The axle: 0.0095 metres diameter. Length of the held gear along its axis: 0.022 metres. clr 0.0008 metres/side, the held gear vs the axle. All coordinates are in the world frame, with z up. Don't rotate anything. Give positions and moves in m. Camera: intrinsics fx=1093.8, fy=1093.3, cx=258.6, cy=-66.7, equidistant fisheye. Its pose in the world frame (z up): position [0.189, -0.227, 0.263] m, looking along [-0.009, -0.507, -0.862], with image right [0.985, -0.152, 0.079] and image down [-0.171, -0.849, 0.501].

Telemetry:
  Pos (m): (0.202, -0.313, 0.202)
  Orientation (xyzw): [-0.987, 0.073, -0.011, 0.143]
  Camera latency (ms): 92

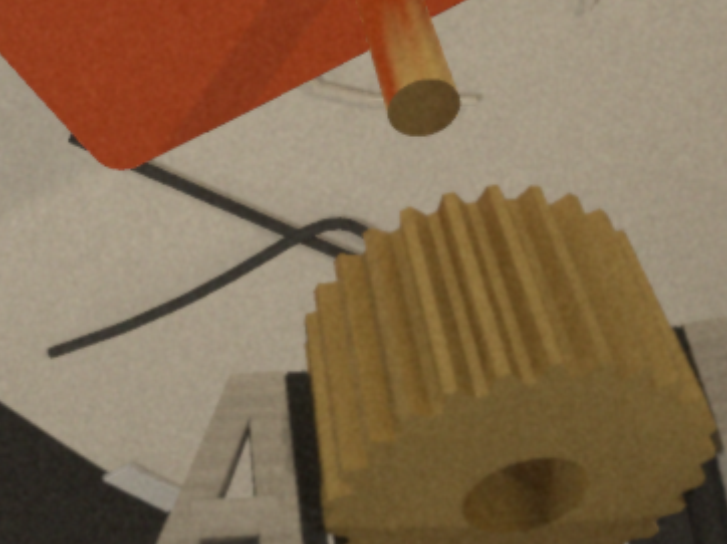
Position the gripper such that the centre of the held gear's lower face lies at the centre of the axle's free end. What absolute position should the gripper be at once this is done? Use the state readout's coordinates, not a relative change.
(0.204, -0.317, 0.164)
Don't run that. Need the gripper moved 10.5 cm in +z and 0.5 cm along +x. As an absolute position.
(0.207, -0.313, 0.307)
